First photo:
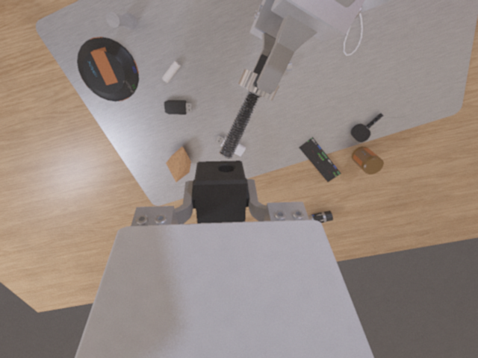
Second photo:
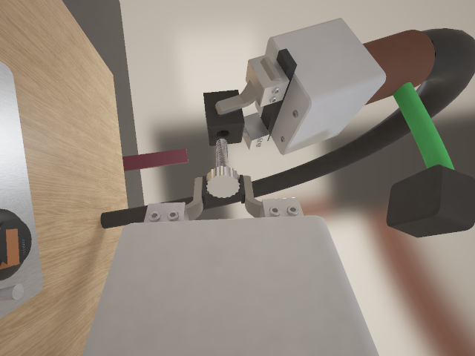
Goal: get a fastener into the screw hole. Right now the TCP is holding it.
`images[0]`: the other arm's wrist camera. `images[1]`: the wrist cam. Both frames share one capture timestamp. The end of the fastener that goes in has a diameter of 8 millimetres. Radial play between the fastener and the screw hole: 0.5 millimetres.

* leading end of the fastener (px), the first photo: (225, 155)
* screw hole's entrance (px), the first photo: (226, 167)
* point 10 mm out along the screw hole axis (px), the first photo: (226, 150)
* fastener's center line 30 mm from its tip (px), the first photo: (250, 102)
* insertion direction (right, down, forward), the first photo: [0.00, 0.86, 0.51]
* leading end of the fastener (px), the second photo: (221, 142)
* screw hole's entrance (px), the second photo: (222, 134)
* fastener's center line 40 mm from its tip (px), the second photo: (223, 184)
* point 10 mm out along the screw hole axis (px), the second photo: (224, 147)
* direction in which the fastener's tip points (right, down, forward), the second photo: [-0.05, -0.70, 0.71]
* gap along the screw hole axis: 6.3 mm
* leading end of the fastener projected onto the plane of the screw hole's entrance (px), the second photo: (220, 134)
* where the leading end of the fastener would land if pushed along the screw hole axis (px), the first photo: (225, 166)
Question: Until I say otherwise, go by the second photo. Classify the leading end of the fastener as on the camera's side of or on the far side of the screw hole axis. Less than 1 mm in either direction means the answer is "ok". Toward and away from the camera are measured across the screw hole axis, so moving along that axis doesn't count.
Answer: ok
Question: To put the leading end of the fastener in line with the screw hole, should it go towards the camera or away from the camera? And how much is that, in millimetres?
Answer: towards, 0.2 mm
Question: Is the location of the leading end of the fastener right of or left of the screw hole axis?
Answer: left
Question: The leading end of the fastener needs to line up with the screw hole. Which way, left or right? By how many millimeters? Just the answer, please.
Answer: right, 1.9 mm
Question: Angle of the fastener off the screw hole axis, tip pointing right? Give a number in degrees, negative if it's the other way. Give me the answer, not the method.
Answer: 4
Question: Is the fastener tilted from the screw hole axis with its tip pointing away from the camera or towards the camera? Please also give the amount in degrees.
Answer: away, 26°
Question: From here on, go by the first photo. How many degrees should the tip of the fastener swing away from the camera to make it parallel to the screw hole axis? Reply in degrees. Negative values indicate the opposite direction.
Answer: 7
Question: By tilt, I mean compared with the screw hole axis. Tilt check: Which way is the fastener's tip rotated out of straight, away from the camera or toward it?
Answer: The tip is rotated 7° toward the camera.
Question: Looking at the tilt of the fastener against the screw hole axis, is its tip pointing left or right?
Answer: left
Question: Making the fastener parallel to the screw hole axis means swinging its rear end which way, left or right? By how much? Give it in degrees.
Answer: left, 25°
